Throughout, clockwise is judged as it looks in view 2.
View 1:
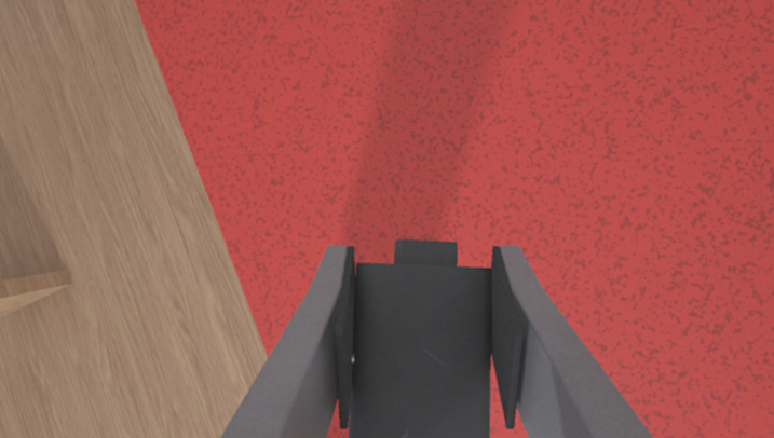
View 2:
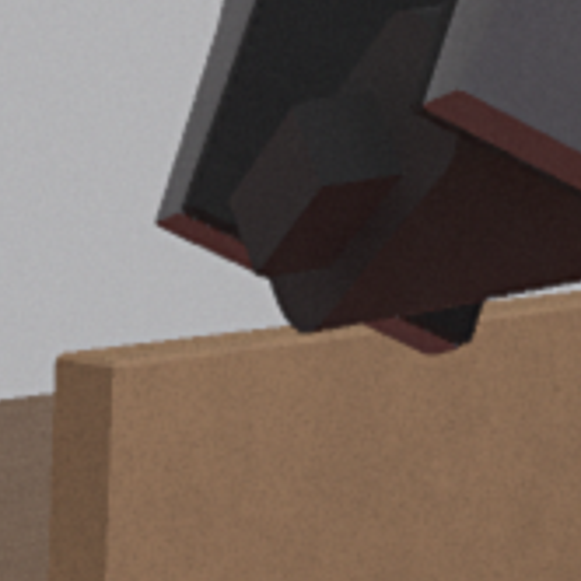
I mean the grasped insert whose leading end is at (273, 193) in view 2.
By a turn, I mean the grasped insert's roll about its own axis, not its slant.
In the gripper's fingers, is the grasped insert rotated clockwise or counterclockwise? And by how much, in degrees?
Counterclockwise, 17°

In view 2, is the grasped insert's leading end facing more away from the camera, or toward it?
Toward
